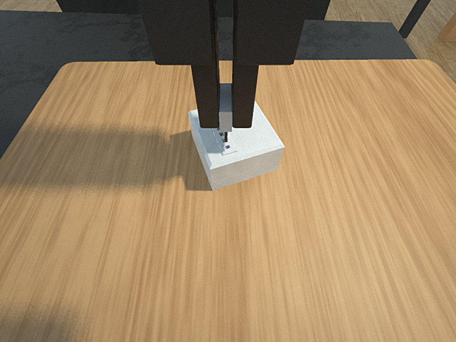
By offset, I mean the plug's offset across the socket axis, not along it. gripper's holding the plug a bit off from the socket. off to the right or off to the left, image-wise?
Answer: to the right
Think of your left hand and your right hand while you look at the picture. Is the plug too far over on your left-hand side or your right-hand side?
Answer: It's too far over on the right-hand side.
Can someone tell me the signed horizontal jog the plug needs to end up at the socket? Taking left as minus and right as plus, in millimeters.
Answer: -1.9 mm
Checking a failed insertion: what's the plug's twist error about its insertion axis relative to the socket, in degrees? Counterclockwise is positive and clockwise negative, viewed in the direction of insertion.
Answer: -20°
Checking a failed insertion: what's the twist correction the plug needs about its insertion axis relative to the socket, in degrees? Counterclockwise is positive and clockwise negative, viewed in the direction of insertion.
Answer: 20°
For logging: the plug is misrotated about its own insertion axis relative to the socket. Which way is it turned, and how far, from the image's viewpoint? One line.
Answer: clockwise 20 degrees
